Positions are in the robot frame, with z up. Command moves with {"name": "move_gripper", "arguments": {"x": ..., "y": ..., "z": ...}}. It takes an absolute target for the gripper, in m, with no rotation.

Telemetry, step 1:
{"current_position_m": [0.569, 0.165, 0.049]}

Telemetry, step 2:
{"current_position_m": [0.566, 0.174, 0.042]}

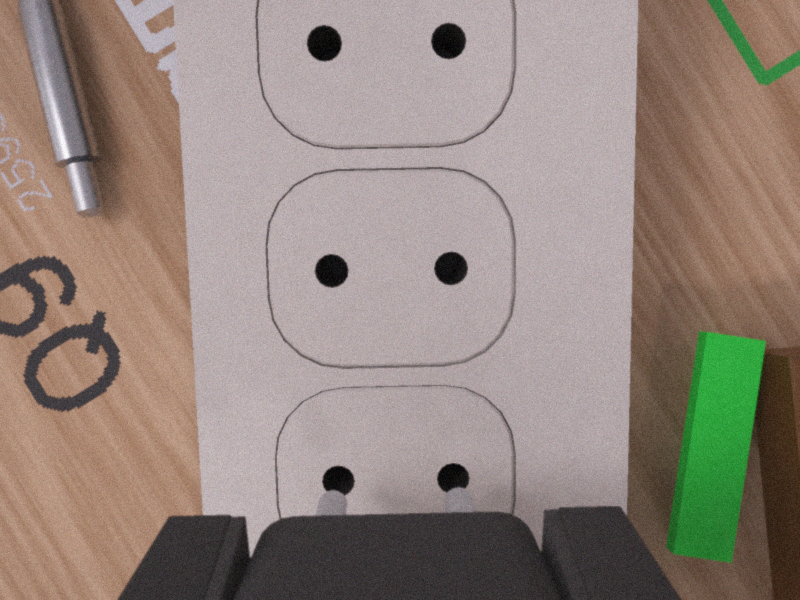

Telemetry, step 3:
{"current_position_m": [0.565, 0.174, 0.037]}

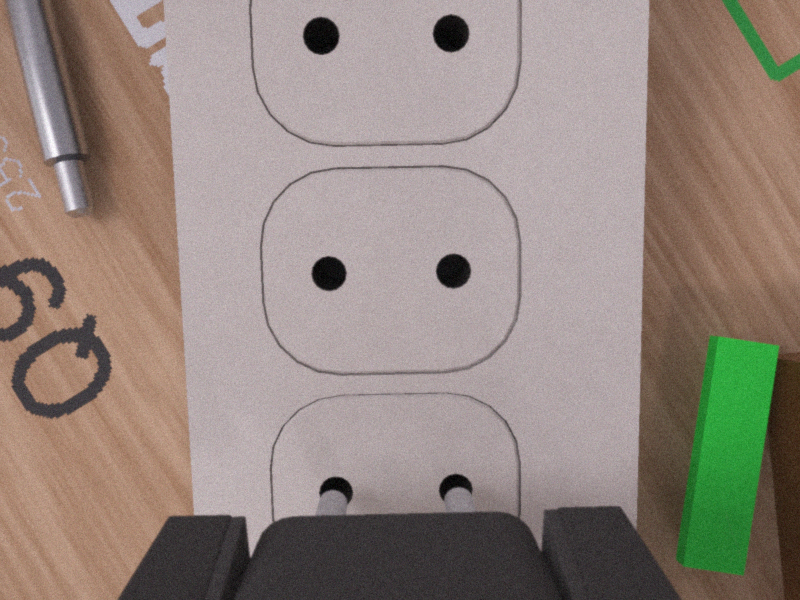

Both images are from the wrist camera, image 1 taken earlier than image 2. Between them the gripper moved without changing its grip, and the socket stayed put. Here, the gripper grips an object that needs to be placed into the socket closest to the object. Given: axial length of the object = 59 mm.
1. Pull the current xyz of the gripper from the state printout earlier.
[0.565, 0.174, 0.037]
